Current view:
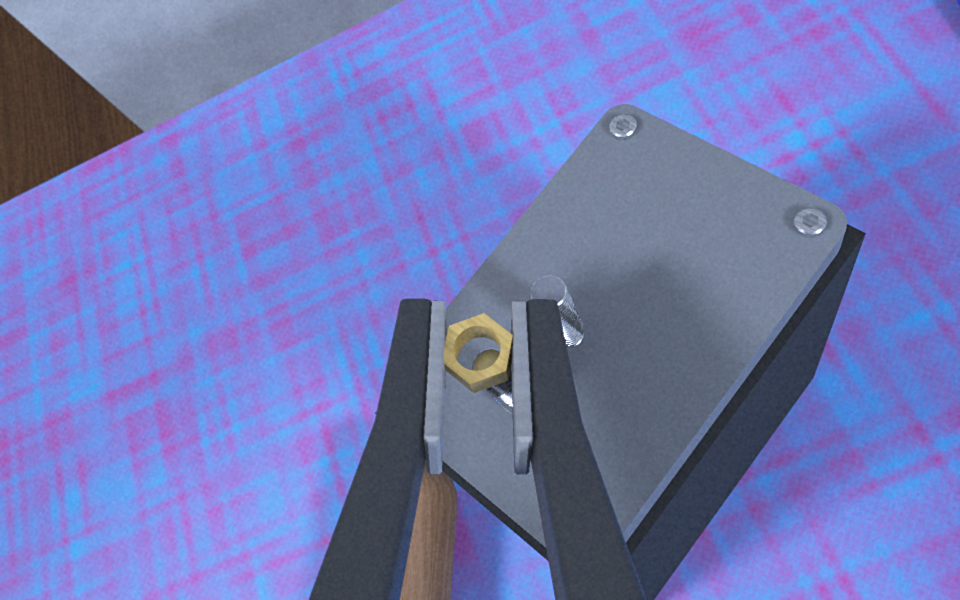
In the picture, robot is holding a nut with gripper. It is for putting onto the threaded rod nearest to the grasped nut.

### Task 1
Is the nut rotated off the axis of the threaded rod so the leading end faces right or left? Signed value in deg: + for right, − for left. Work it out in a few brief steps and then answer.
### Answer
Leading end at x=480, y=358
10 mm back along its center line: x=473, y=336
If it were straight, that would be at x=461, y=336
The difference has a component of 11.4 px right
At about 6.86 px/mm, that's 11.4 / 6.86 = 1.7 mm
Its top leans asin(1.7 / 10) = 10° that way, so its leading end points left
Final answer: -10

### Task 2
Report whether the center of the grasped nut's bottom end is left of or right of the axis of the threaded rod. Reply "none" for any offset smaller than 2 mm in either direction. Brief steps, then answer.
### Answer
Leading end at x=480, y=358, threaded rod at x=489, y=365
Gap along the axis ≈ 3.5 mm
Pushed straight on, it lands at x=486, y=365
Its miss has a component of 2.9 px left
Scale that way ≈ 6.22 px/mm
Offset = 2.9 / 6.22 = 0.5 mm
Final answer: none

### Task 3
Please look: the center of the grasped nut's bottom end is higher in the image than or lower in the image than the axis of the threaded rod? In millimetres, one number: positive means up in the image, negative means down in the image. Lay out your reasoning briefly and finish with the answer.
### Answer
Leading end at x=480, y=358, threaded rod at x=489, y=365
Gap along the axis ≈ 3.5 mm
Pushed straight on, it lands at x=486, y=365
Its miss has a component of 0.1 px down in the image
Scale that way ≈ 6.11 px/mm
Offset = 0.1 / 6.11 = 0.0 mm
Final answer: 0.0
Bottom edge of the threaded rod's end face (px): x=489, y=383
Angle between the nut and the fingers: 70°
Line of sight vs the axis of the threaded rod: 23°
